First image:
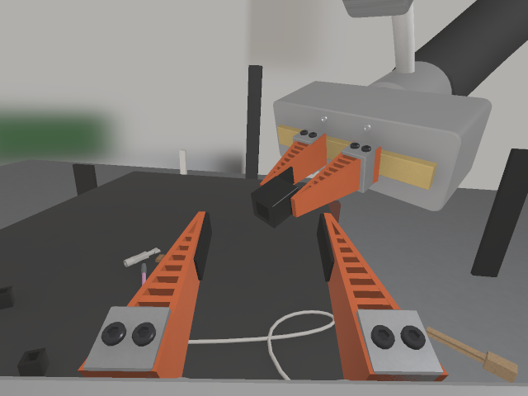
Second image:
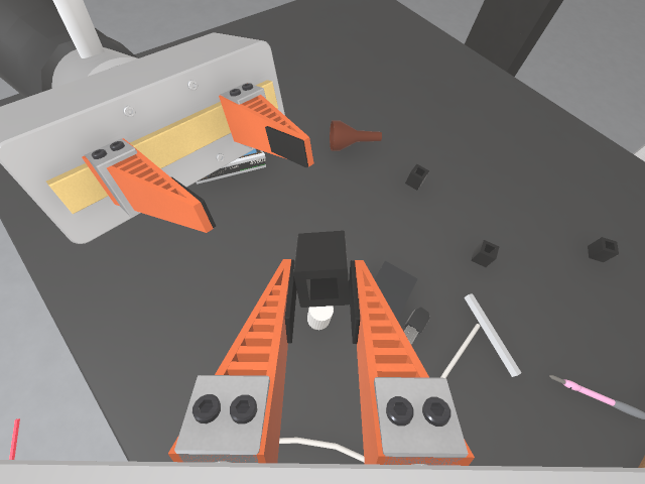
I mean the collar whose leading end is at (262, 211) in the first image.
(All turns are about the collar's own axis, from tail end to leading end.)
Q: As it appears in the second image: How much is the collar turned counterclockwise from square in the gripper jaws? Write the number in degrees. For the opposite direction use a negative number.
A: +5.7

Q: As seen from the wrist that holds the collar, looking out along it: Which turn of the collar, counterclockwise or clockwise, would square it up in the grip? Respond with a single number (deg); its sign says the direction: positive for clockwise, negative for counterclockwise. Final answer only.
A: +5.7

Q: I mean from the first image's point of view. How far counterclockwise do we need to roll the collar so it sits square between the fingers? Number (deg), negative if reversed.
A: +5.7

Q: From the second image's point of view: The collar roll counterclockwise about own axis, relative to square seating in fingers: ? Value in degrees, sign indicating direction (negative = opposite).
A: +5.7
